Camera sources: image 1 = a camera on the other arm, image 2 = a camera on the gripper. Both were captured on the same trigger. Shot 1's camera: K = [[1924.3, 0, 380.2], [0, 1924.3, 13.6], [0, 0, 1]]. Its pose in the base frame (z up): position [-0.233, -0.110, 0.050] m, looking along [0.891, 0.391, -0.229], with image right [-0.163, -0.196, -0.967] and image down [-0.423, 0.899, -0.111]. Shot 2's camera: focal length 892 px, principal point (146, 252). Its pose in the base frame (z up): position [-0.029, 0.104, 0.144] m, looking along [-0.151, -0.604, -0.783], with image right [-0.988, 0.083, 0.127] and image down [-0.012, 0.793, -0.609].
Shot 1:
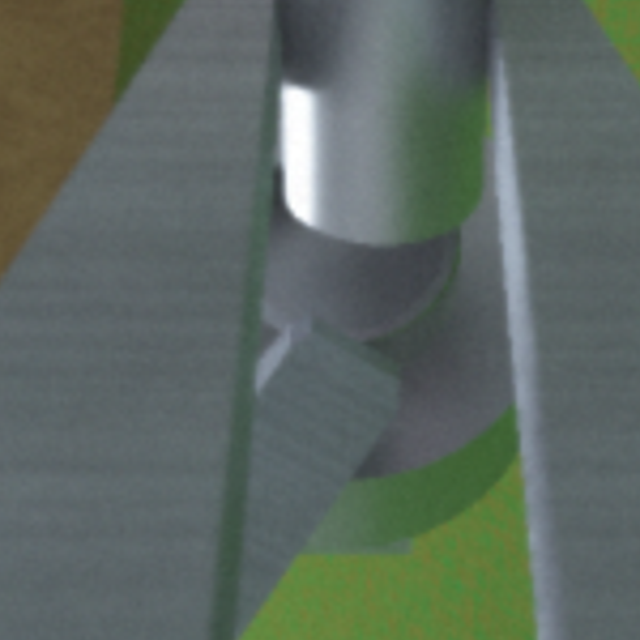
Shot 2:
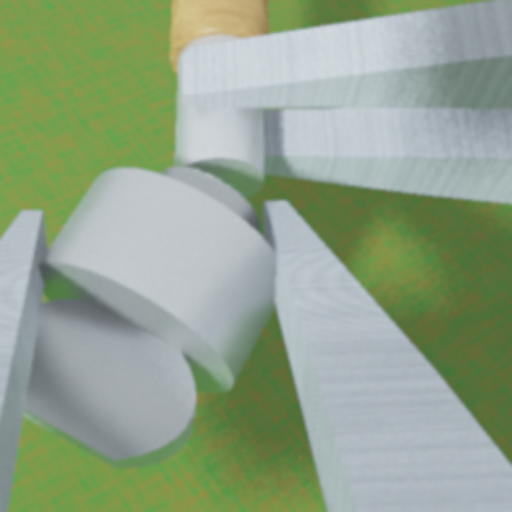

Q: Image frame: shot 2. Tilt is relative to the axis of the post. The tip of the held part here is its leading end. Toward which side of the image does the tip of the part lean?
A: Right

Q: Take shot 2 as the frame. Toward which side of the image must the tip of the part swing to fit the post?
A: Left

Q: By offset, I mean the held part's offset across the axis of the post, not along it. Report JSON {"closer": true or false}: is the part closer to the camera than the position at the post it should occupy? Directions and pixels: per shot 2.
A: {"closer": true}

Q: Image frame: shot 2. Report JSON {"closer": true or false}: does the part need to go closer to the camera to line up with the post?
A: {"closer": false}

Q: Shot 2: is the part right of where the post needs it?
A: no

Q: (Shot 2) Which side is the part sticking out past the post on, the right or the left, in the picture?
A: left
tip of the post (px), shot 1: (384, 183)
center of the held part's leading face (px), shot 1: (342, 234)
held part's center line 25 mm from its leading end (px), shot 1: (348, 330)
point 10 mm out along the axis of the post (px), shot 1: (384, 265)
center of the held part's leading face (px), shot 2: (209, 203)
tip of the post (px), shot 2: (219, 181)
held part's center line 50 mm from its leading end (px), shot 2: (84, 408)
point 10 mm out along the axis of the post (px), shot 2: (219, 222)
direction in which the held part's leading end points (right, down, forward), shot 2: [0.49, -0.79, 0.36]
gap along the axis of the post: 0.79 cm
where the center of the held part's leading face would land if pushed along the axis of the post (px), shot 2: (209, 171)
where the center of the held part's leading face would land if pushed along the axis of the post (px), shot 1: (342, 170)

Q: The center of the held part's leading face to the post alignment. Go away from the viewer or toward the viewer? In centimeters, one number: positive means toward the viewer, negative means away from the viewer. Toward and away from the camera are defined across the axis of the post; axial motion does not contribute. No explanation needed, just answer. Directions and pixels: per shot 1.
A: 0.23

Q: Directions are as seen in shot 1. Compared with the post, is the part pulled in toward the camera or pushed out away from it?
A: Pushed out
